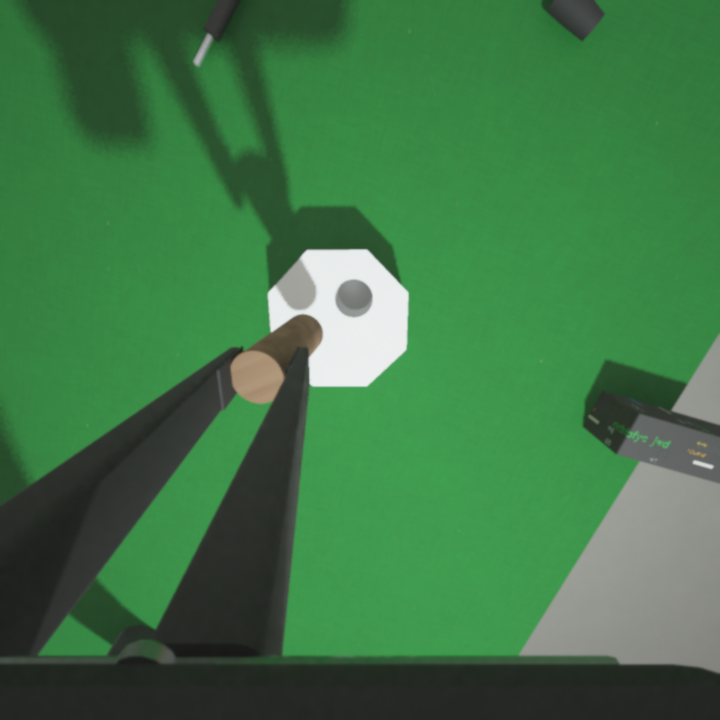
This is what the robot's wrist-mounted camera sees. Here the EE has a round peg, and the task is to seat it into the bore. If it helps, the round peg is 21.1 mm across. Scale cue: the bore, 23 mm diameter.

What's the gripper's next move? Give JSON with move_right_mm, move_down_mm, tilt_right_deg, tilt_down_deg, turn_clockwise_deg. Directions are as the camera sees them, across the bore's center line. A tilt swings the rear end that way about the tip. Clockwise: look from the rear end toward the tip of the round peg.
{"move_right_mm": 25.6, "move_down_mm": -14.9, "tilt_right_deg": 7, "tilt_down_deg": -3, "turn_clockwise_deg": 0}
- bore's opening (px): (353, 298)
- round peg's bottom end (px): (304, 332)
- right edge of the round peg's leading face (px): (323, 333)
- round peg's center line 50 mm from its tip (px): (270, 364)
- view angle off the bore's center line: 8°
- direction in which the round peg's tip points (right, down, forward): [0.14, -0.33, 0.93]

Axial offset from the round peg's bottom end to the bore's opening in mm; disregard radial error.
Unclear from nearly end-on: probably 11 to 34 mm. A look from the side would help.
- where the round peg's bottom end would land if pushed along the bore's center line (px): (311, 323)
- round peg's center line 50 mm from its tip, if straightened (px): (284, 359)
